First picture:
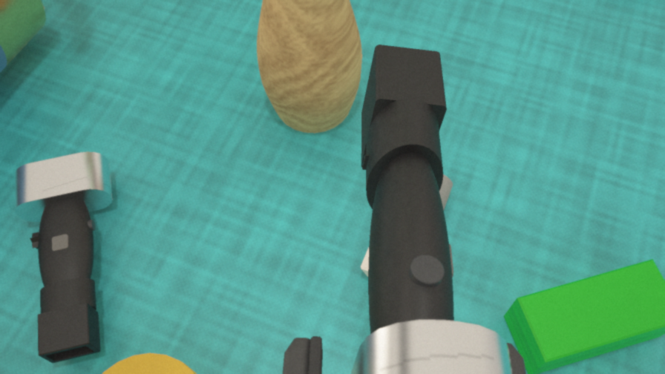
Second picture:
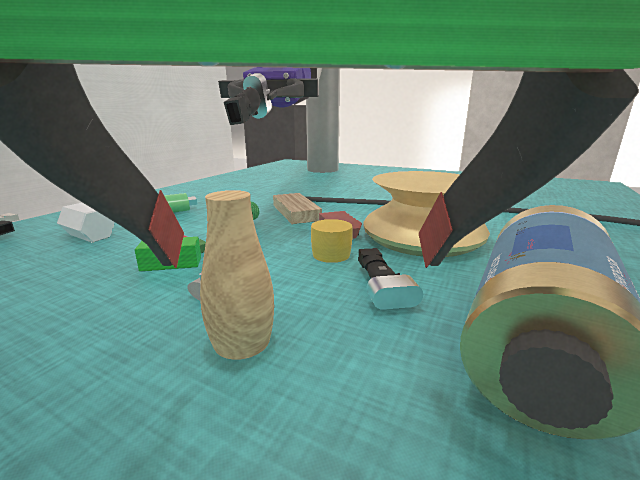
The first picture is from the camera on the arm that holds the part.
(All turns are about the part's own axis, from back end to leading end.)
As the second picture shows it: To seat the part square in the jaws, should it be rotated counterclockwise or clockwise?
Clockwise
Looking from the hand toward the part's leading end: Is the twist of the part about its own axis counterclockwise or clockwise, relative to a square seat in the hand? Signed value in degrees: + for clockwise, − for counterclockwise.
7
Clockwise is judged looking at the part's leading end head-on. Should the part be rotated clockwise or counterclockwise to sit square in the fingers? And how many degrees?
Clockwise, 7°
